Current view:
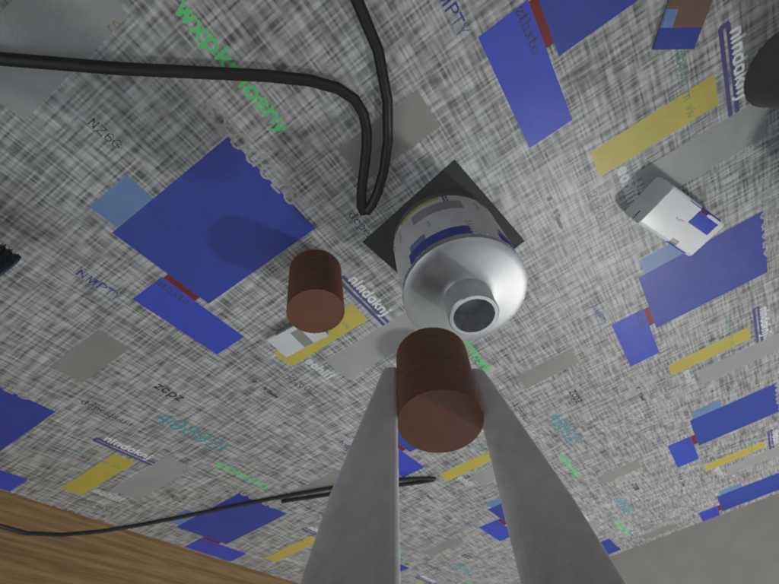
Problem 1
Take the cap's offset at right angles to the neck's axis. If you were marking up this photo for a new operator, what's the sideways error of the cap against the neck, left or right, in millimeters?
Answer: Left, 18.5 mm

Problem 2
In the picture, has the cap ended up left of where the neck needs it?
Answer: Yes

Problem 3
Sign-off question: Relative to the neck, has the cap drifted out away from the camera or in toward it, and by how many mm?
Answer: Out away from the camera, 2.2 mm

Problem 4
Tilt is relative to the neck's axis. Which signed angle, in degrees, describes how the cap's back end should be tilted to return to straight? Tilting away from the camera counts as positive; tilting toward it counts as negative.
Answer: +6.6°

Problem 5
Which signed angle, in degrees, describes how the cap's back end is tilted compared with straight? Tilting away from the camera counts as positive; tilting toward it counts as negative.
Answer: -6.6°

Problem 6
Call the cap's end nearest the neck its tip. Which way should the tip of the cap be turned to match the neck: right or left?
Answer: Left

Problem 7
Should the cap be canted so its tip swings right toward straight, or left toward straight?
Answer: Left
